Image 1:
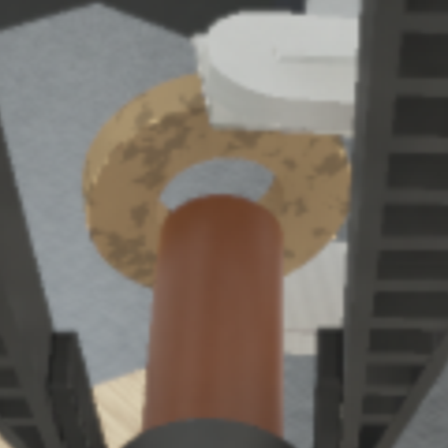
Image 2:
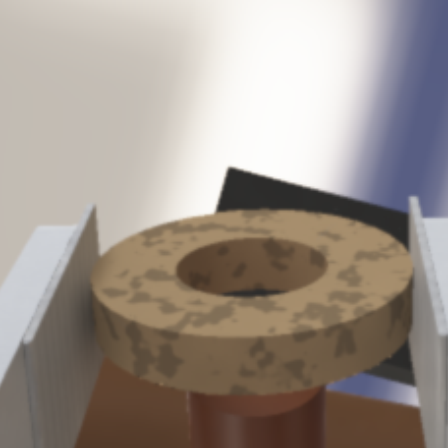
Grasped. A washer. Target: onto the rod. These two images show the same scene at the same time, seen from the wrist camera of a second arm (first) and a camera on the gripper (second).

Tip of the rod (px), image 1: (221, 241)
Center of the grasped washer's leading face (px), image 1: (220, 206)
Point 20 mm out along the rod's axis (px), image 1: (226, 142)
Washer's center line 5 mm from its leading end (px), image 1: (215, 180)
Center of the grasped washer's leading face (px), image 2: (254, 319)
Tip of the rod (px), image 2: (255, 371)
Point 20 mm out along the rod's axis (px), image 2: (249, 216)
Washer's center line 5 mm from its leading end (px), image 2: (252, 277)
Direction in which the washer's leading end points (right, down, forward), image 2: [0.03, 0.94, 0.33]
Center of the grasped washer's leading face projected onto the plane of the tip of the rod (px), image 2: (255, 369)
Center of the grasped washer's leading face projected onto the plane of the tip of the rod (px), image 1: (218, 241)
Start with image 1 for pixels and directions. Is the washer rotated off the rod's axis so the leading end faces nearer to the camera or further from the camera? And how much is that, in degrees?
Further, 2°
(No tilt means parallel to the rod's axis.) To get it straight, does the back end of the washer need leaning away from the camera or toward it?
Away from the camera
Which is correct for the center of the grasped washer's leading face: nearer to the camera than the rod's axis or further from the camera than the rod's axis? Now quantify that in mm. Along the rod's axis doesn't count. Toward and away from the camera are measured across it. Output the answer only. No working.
0.0 mm
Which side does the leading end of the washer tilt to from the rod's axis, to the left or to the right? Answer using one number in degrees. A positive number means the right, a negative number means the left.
+10
